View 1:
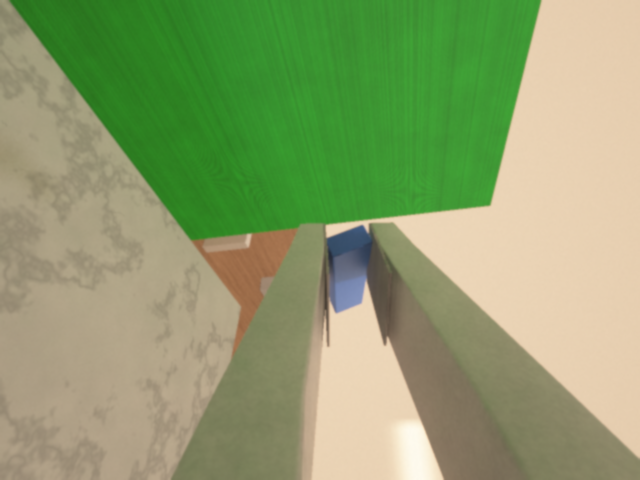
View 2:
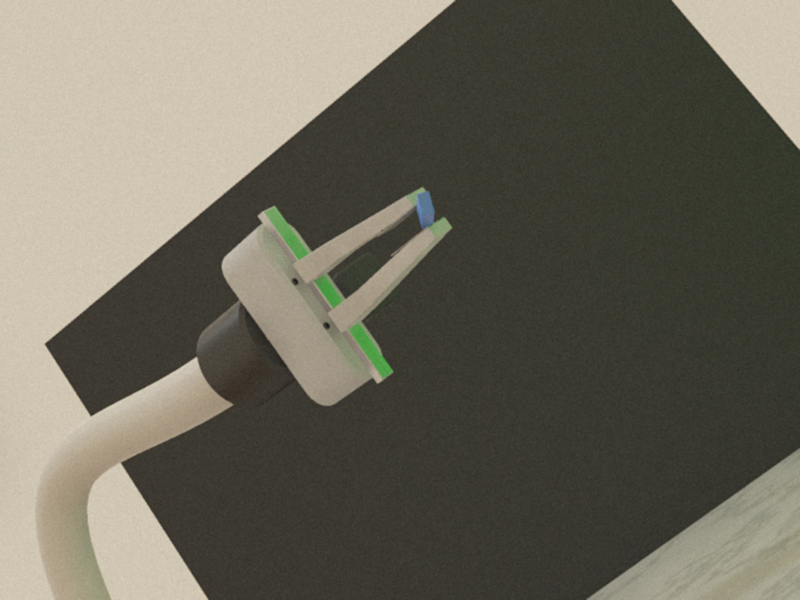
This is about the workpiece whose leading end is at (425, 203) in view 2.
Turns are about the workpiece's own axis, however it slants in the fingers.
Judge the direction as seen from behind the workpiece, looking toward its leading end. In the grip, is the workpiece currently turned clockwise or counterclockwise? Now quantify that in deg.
20.7 degrees counterclockwise
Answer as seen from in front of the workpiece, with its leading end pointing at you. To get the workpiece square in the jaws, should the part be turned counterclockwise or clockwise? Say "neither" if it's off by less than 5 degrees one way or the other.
Counterclockwise
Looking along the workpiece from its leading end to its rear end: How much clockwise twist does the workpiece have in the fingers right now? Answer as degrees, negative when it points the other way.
20.7
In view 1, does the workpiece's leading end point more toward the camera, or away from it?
Away
